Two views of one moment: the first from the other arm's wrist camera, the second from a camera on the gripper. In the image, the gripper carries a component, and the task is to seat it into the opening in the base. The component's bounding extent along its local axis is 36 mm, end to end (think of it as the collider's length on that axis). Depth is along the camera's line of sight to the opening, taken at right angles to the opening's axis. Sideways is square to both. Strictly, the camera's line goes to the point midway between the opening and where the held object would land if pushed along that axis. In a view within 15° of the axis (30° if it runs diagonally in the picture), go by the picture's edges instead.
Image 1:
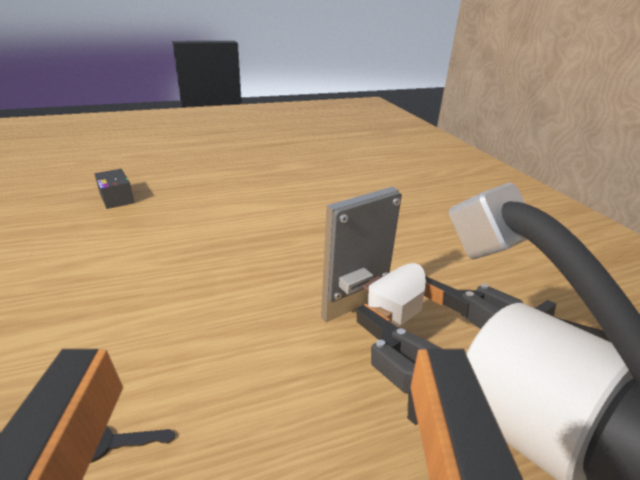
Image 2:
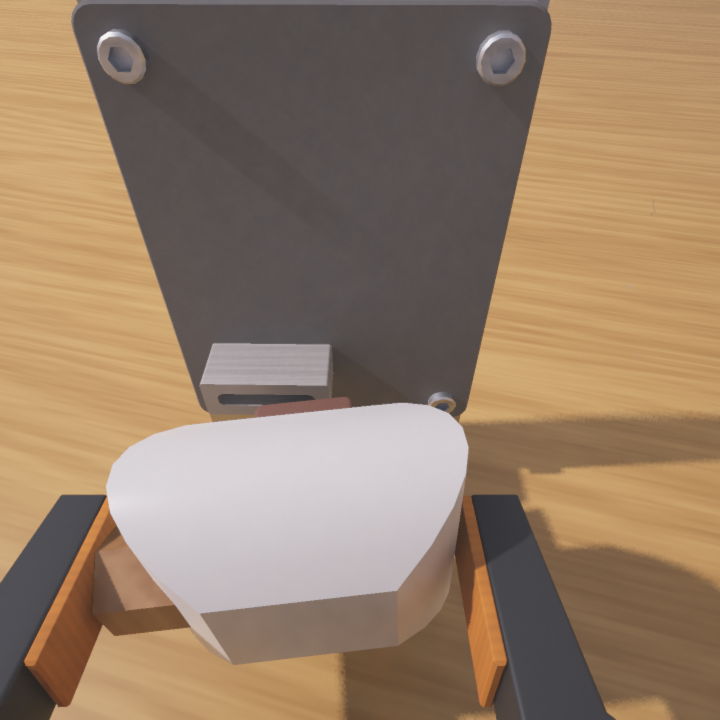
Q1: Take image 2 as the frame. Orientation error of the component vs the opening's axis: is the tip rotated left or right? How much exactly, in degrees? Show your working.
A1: Tip at (304, 406)
30 mm back along its center line: (307, 580)
If it were straight, that would be at (283, 585)
The difference has a component of 22.8 px right
At about 7.85 px/mm, that's 22.8 / 7.85 = 2.9 mm
Its tail end leans asin(2.9 / 30) = 6° that way, so its tip points left
Final answer: Left, 6°
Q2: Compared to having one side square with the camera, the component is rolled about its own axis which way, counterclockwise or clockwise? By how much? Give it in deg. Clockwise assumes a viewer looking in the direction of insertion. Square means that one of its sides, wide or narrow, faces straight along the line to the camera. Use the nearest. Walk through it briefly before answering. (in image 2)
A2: Across its tip, its midline runs from (258, 411) to (350, 401)
Square to the camera, that would run from (257, 407) to (350, 404)
So it's rolled about 7° counterclockwise
Final answer: Counterclockwise, 7°
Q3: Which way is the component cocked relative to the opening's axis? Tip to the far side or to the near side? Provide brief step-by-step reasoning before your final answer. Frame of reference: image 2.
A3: If it were straight, the component would be seen about 50° from end-on
It's seen about 47° from end-on
Its tail end leans 50 - 47 = 3° to the near side, so its tip points to the far side
Final answer: Far side
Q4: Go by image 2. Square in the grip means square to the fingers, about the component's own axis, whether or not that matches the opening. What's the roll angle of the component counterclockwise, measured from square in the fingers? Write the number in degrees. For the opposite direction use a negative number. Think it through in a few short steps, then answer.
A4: Across its tip, its midline runs from (258, 411) to (350, 401)
Square in the fingers, that would run from (257, 409) to (350, 403)
So it's rolled about 3° counterclockwise
Final answer: 3
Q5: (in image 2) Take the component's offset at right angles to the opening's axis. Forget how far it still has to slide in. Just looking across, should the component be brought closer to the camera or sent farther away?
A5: farther away
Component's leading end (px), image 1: (370, 281)
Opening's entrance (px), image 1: (360, 284)
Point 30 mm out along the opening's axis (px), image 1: (390, 310)
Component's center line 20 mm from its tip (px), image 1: (393, 295)
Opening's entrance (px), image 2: (266, 400)
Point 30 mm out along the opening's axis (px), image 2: (233, 572)
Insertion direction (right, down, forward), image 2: [0.02, -0.70, 0.71]
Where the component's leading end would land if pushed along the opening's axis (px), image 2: (305, 396)
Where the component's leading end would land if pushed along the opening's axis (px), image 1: (368, 280)
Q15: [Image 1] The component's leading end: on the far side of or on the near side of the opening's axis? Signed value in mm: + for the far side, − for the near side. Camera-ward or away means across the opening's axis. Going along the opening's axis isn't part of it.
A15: 3.8
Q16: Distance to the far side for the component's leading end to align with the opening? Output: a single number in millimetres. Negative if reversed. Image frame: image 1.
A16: -3.8
